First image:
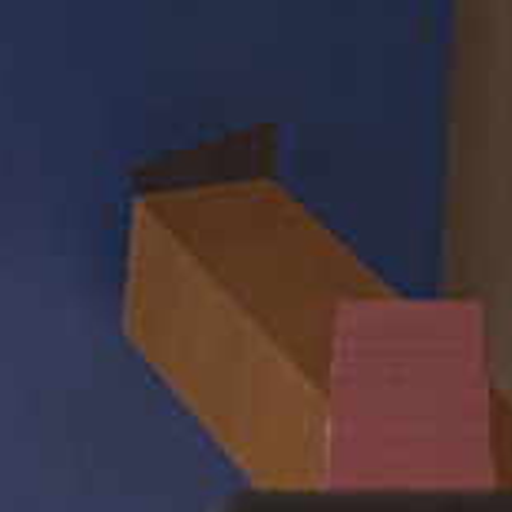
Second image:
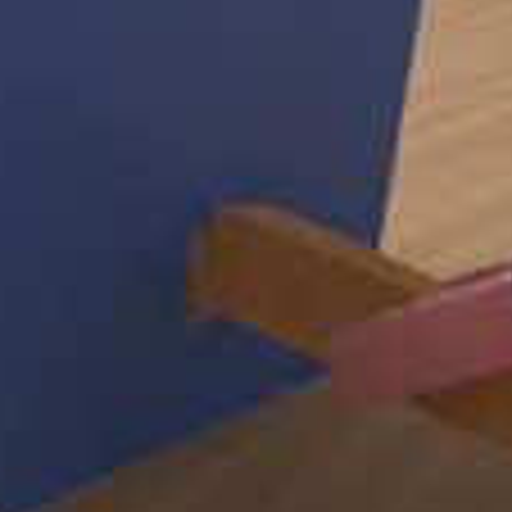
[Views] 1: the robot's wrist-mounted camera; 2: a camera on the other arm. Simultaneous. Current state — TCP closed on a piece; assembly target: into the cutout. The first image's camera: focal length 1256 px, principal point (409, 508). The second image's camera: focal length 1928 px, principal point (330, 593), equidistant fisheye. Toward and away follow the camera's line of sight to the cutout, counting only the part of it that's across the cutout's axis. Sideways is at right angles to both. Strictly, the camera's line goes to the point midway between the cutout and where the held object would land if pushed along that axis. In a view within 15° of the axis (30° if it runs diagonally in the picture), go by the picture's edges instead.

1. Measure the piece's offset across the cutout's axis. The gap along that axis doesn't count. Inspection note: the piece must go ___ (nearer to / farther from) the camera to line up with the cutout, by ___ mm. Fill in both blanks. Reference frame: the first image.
Farther from, 1 mm

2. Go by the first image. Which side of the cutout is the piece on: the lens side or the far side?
the lens side

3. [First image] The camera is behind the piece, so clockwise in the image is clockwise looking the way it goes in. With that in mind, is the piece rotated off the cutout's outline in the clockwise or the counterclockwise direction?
It's rotated off in the clockwise direction.

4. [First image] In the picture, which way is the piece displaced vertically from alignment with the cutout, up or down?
Down

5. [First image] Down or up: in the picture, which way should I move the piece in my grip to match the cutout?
up

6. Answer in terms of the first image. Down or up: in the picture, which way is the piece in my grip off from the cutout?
down

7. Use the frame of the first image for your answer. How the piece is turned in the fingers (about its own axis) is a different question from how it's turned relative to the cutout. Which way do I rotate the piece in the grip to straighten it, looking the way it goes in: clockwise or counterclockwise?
counterclockwise

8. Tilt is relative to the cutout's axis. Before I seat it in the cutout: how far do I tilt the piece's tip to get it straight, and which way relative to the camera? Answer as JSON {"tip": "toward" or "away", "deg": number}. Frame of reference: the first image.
{"tip": "away", "deg": 3}
